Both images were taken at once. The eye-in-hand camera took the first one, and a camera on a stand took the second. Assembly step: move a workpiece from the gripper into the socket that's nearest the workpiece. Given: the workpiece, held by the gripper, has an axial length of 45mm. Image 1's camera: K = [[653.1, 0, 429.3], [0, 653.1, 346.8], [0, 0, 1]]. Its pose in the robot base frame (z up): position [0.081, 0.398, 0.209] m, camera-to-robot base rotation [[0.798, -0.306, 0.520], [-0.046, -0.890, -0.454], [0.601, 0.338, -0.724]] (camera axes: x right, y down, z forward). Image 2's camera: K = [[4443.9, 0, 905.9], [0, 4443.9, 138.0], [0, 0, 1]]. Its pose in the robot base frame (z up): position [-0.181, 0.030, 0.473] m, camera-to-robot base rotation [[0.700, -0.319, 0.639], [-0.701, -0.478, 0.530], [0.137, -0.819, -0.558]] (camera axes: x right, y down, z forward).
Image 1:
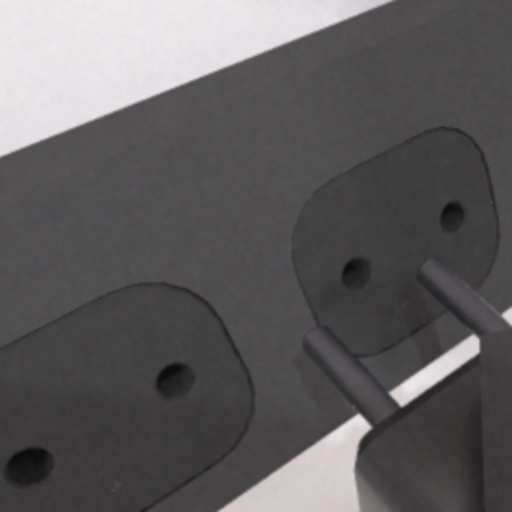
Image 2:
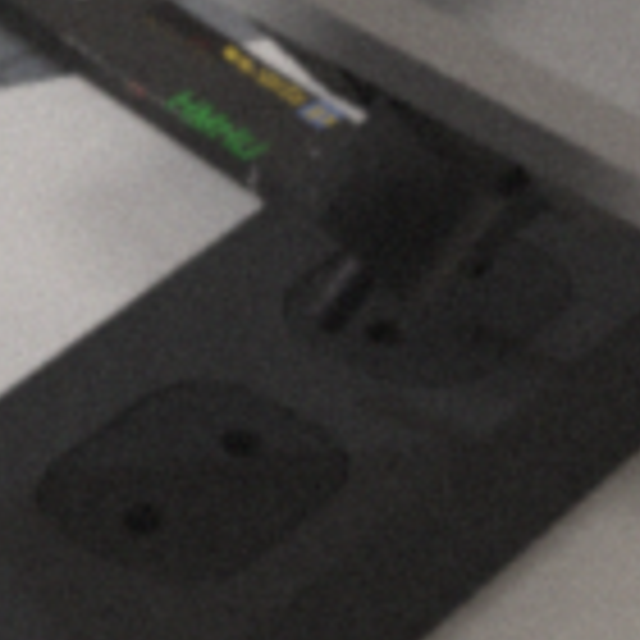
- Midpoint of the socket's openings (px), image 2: [428, 297]

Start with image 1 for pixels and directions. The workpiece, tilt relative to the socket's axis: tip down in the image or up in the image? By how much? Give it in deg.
16.6° up

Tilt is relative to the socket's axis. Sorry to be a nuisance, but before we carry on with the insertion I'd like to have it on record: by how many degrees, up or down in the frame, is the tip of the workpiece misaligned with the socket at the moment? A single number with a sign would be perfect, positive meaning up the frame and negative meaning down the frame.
+16.6°
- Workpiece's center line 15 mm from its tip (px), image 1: [444, 373]

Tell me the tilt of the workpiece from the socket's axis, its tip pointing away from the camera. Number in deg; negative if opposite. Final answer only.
-19.3
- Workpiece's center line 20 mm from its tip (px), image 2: [439, 195]
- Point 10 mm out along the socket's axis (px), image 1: [448, 261]
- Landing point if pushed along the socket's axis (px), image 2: [368, 341]
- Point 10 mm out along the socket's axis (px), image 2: [434, 234]
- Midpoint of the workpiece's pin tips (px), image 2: [373, 285]
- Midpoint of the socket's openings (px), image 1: [407, 245]
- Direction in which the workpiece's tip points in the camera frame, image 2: [-0.48, 0.57, 0.66]
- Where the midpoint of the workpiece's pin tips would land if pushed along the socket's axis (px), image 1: [339, 283]

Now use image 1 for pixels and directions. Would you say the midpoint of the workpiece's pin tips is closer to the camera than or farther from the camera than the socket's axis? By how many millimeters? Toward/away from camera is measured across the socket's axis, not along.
9 mm closer

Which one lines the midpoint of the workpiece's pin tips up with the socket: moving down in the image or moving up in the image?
Up
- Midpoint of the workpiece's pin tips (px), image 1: [372, 300]

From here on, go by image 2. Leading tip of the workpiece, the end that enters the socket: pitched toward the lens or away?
Away

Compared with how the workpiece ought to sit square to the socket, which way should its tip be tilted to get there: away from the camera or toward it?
Toward it

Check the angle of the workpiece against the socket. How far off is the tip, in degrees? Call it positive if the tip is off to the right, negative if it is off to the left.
-20.8°

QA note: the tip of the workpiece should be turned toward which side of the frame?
Right
